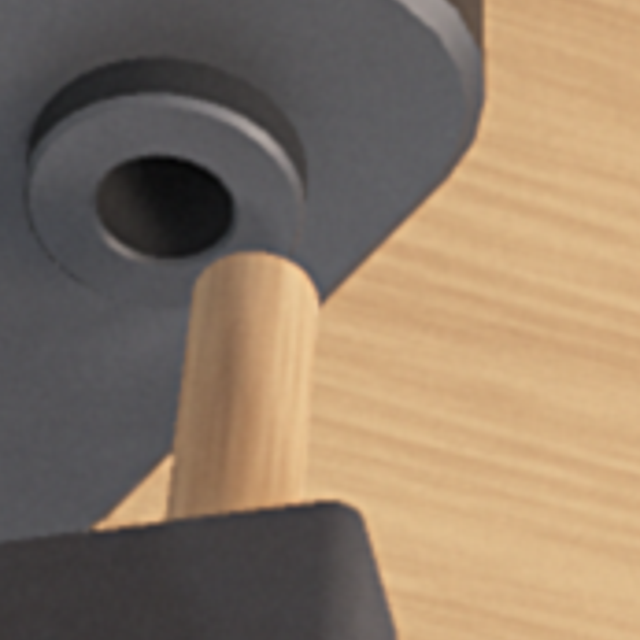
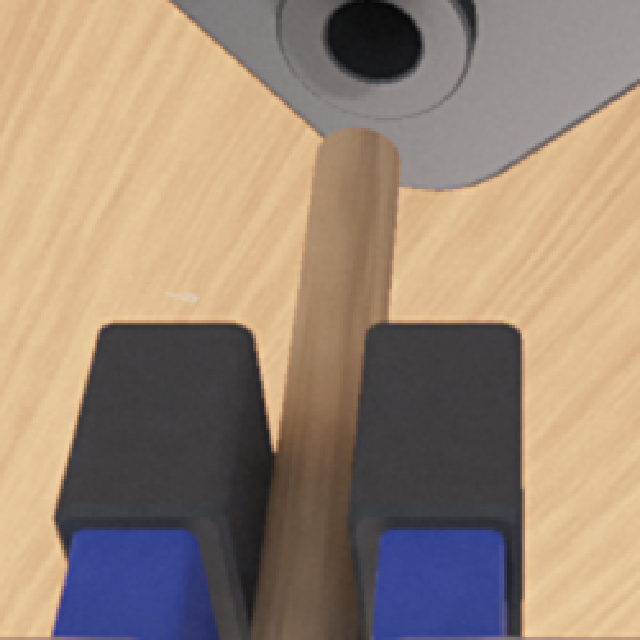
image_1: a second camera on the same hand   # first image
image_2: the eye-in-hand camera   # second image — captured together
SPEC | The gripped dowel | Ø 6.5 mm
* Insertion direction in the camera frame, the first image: [-0.02, -0.80, 0.60]
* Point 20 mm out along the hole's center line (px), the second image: [325, 209]
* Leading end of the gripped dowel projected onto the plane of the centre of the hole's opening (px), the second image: [375, 98]
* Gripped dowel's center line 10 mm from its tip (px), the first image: [242, 429]
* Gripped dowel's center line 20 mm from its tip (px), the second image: [338, 346]
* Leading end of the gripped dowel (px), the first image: [255, 303]
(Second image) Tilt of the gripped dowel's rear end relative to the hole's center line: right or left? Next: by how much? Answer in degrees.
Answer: 6° right
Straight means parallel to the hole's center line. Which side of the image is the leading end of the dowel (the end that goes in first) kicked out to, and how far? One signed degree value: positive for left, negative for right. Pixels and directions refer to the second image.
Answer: 6°
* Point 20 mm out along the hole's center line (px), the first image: [139, 486]
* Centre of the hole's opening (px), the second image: [373, 41]
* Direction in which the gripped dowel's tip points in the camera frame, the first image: [0.00, -0.74, 0.68]
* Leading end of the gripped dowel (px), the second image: [358, 161]
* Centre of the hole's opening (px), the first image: [164, 211]
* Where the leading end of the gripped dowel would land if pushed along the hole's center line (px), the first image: [261, 200]
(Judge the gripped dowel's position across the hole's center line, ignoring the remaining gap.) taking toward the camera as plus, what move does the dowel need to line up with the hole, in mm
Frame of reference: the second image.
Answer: +5.2 mm
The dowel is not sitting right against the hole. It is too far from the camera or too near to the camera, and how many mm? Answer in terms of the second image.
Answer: Too far from the camera, by 5.2 mm.
